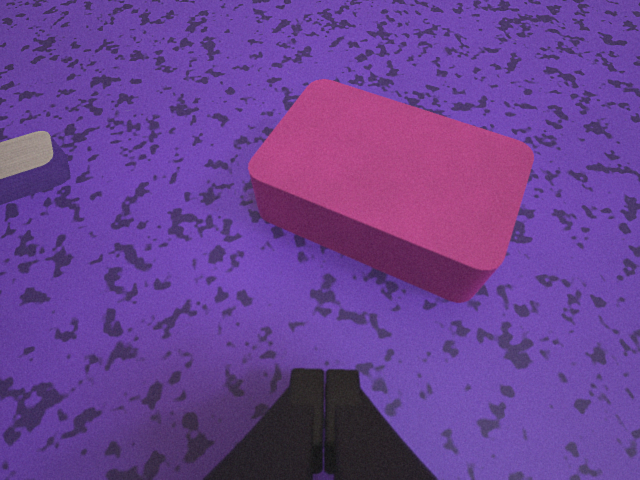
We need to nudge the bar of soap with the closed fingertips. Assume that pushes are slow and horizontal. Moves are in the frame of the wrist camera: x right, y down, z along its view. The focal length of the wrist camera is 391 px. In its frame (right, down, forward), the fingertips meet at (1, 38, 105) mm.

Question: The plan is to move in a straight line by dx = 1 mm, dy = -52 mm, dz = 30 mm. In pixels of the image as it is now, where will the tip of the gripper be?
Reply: (327, 200)

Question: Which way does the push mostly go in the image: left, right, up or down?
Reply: up

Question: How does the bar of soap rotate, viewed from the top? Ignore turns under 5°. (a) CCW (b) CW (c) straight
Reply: b

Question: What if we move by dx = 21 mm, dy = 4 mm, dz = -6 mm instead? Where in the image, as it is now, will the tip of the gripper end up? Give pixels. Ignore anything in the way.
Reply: (407, 408)

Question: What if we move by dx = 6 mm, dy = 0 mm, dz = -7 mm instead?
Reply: (349, 391)

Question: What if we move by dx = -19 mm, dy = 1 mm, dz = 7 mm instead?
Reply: (257, 378)

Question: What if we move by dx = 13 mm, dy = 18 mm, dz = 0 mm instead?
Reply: (374, 448)

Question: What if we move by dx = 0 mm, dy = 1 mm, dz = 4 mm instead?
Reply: (324, 380)
